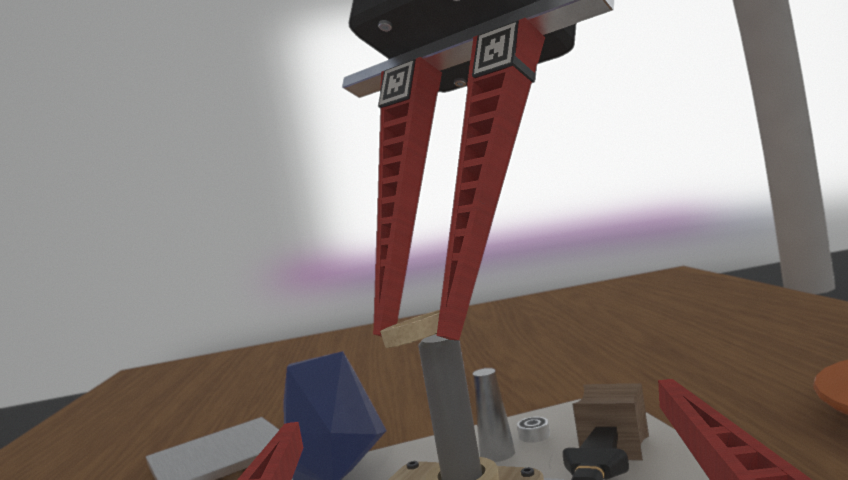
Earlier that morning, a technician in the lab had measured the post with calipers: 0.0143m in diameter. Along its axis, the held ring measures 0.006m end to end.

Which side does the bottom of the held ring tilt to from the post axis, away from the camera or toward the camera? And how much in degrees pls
Toward, 8°

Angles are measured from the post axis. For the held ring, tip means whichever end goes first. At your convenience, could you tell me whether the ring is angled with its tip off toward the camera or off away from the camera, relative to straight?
Toward

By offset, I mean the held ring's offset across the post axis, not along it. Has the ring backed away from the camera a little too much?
No

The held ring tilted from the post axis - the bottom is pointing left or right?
Right

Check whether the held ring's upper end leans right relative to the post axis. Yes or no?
No

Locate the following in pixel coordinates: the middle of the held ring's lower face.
(422, 335)

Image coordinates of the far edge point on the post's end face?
(437, 334)

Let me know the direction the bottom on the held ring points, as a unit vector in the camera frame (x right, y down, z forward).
[0.32, 0.95, -0.05]

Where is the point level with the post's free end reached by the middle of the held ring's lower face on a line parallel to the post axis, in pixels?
(424, 346)

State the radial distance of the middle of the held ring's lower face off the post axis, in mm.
10.3 mm
